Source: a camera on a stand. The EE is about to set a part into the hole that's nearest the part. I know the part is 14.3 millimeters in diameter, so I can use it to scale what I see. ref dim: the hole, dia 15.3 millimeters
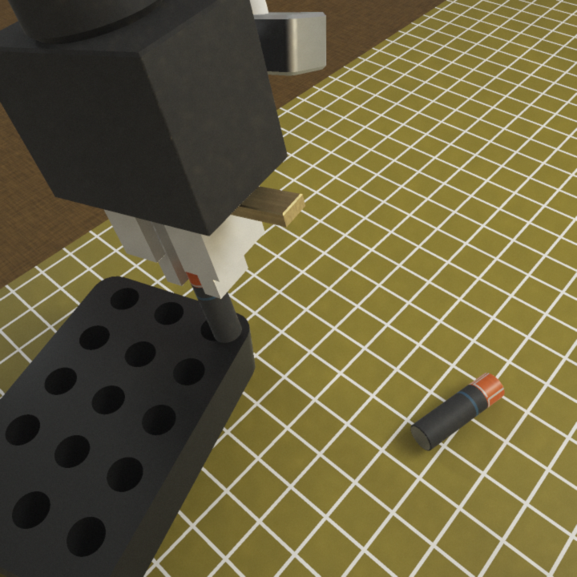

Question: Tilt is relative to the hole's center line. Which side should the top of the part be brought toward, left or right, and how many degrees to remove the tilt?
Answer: Right, 8.1°

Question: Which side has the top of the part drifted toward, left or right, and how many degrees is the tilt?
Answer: Left, 8.1°

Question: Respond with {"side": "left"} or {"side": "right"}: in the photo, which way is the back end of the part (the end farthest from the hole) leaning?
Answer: {"side": "left"}

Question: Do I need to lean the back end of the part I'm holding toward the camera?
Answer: Yes.

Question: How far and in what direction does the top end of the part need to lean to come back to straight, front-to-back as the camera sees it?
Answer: 8.2° toward the camera

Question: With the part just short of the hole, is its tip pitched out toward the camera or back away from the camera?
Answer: Out toward the camera

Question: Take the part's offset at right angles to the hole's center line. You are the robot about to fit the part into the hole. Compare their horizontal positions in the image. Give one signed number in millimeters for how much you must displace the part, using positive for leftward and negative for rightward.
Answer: +6 mm

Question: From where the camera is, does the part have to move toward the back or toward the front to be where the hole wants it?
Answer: back

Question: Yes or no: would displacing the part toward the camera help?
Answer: No

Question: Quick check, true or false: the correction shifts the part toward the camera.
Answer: False
